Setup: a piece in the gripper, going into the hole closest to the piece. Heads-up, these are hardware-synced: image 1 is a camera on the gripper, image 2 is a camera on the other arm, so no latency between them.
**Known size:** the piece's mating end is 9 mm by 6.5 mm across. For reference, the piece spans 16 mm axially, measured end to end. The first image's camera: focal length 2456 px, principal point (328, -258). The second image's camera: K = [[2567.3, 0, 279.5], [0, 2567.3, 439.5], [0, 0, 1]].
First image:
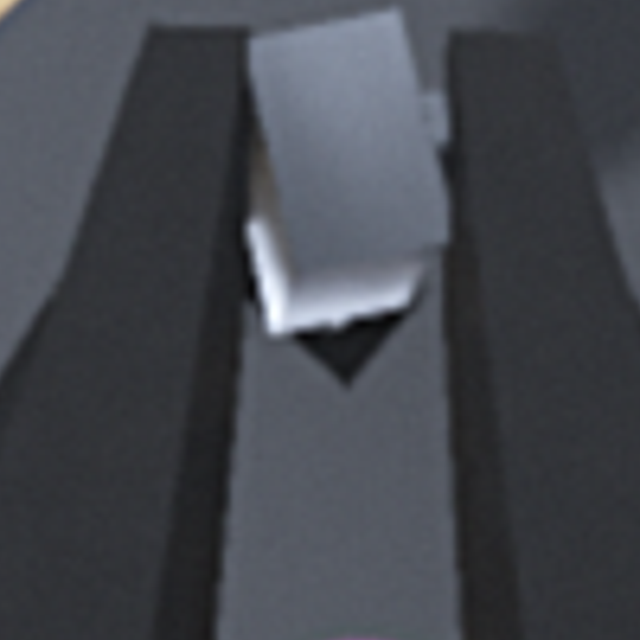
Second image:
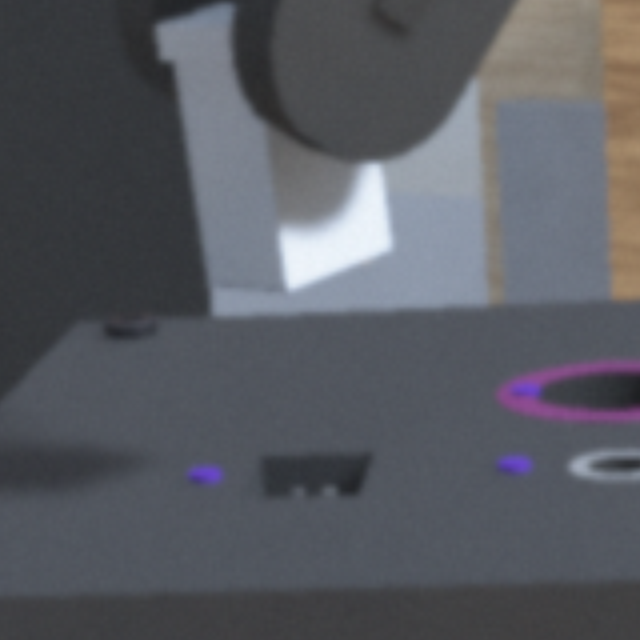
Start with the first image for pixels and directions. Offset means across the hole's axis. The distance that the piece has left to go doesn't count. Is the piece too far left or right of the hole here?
left
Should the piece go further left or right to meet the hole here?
right
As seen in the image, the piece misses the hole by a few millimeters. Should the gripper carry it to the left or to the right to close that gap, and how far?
To the right, 2 mm
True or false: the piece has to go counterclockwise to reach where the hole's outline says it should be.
True.
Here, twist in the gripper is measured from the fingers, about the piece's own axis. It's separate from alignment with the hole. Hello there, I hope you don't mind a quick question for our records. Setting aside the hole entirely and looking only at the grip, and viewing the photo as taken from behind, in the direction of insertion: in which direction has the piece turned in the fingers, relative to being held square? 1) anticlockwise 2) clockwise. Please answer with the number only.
1
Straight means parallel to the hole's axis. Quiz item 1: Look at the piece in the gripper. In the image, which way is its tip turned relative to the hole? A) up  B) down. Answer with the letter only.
B
